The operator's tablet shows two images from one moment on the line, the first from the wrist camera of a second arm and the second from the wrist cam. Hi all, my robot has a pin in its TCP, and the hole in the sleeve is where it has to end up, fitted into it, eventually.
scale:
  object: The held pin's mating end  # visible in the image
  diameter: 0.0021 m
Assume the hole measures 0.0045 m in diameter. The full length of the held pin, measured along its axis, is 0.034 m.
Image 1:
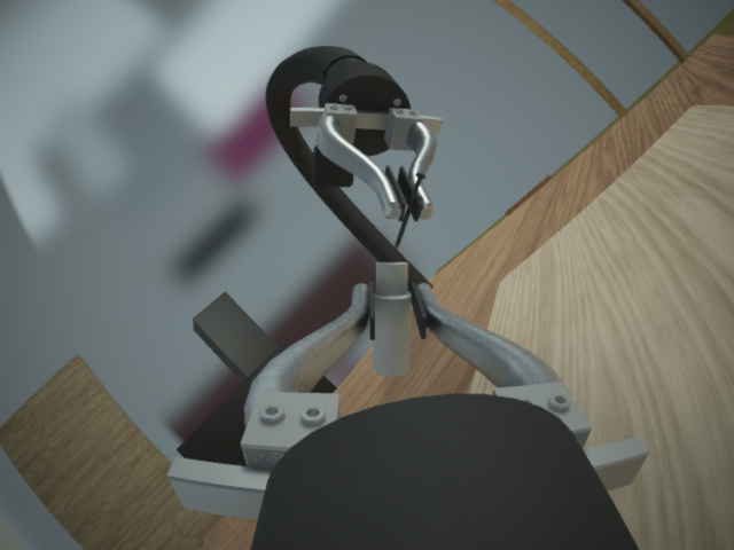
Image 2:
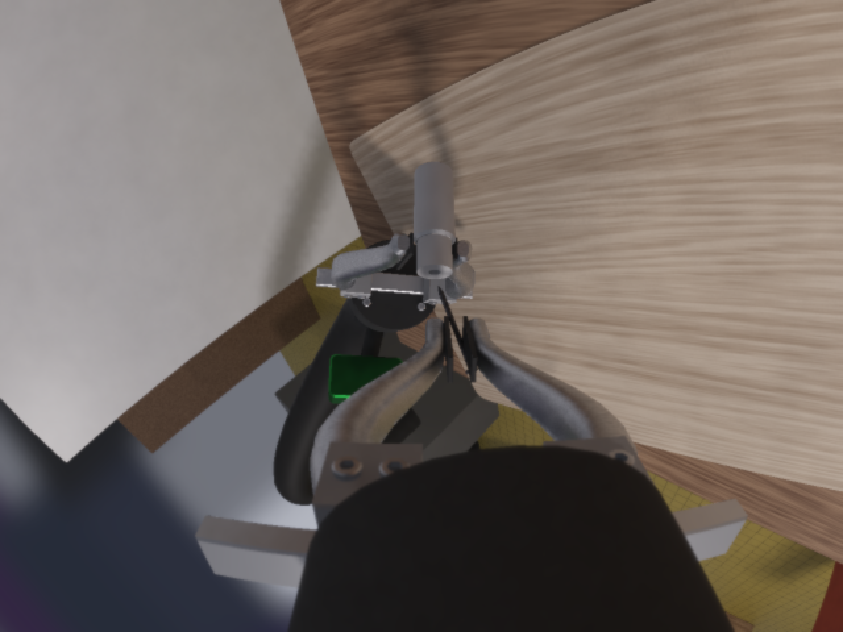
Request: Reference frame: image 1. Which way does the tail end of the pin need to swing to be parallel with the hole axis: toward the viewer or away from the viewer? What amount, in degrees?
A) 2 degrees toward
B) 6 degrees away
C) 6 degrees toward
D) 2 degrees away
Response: C
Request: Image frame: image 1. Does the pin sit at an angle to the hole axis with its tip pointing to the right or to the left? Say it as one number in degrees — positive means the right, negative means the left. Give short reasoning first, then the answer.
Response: Tip at [395, 250]
30 mm back along its center line: [417, 183]
If it were straight, that would be at [394, 178]
The difference has a component of 23.1 px to the right
At about 2.39 px/mm, that's 23.1 / 2.39 = 9.7 mm
Its tail end leans asin(9.7 / 30) = 19° that way, so its tip points to the left
Answer: -19
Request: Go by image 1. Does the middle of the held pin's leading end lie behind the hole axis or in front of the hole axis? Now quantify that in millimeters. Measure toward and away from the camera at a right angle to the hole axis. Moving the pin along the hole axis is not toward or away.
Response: In front, 0.1 mm
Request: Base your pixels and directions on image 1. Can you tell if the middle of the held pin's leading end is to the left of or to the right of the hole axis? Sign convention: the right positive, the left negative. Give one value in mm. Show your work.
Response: Tip at [395, 250], hole at [391, 263]
Gap along the axis ≈ 5.2 mm
Pushed straight in, it lands at [395, 263]
Its miss has a component of 3.3 px to the right
Scale that way ≈ 2.41 px/mm
Offset = 3.3 / 2.41 = 1.4 mm
Answer: 1.4
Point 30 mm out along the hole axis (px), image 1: [391, 191]
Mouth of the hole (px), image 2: [434, 272]
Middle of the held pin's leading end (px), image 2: [438, 285]
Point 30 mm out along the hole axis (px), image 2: [434, 350]
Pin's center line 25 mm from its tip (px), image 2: [462, 347]
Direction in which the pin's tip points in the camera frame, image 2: [-0.33, -0.89, 0.31]
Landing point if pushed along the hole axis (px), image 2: [438, 272]
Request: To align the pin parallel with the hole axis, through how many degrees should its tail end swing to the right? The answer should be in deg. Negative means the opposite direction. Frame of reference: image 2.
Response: -20
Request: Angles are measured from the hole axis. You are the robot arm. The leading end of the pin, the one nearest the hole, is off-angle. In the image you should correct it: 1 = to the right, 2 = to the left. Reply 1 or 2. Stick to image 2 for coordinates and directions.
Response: 1
